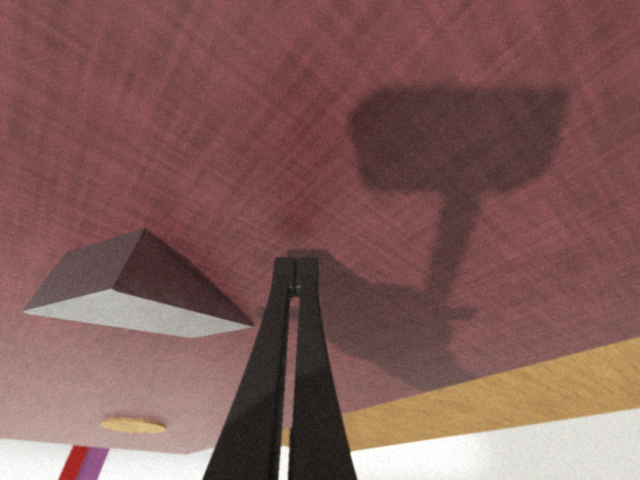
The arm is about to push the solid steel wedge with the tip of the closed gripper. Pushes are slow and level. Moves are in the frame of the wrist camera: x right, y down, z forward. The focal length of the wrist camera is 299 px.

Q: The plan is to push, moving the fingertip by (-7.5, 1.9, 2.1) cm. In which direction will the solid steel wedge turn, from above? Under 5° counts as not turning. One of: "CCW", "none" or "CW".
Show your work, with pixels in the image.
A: The push goes from (297, 262) to (154, 295).
In the image, it goes mostly left.
The center of mass is at (150, 298).
The push's line passes through the center of mass.
Pushing left, through the center of mass, slides it with almost no turn.
Answer: none

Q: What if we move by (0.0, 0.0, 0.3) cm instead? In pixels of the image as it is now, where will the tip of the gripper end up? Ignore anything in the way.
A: (297, 261)

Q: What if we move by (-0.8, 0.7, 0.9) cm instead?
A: (282, 275)

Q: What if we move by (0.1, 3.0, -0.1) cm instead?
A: (298, 329)
